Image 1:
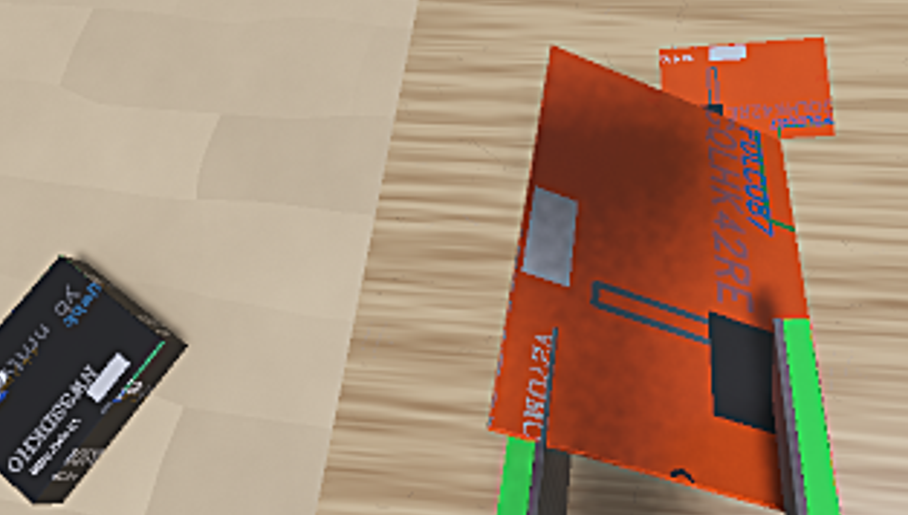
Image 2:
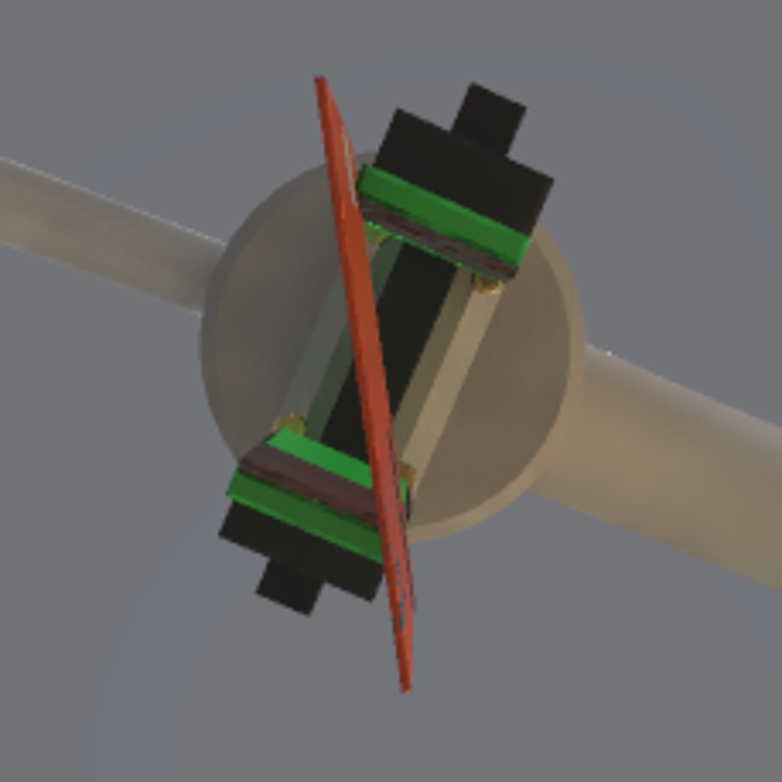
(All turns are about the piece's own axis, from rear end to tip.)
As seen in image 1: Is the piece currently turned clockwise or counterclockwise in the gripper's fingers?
clockwise
